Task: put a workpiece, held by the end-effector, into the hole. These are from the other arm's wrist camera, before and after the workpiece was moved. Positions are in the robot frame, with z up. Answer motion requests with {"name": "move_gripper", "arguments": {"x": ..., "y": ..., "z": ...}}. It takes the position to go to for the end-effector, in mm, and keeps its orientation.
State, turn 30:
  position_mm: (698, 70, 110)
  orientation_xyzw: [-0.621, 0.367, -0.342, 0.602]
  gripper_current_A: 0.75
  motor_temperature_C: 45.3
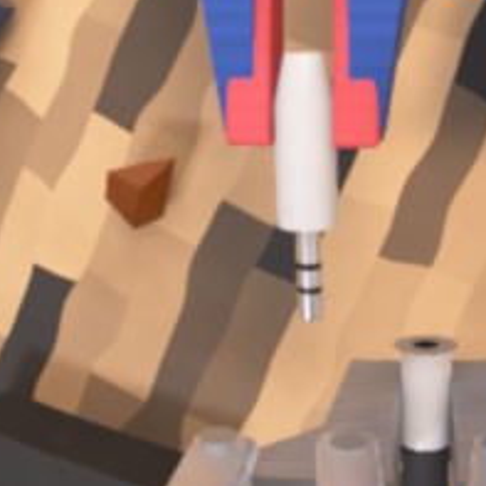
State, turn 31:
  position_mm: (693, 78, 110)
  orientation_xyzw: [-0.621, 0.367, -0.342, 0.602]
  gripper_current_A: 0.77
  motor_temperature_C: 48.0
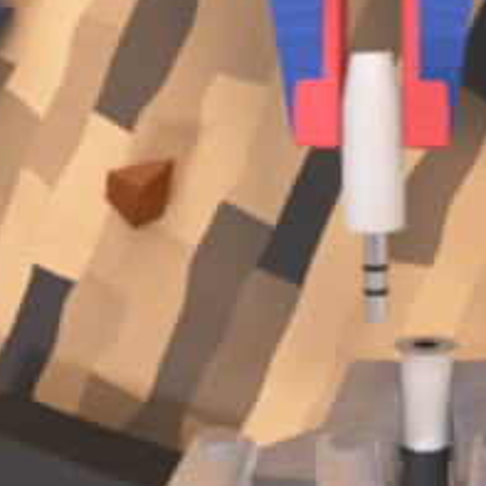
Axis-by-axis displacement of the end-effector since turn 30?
(-5, 8, 0)
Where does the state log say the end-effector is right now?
(693, 78, 110)
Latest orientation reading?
[-0.621, 0.367, -0.342, 0.602]
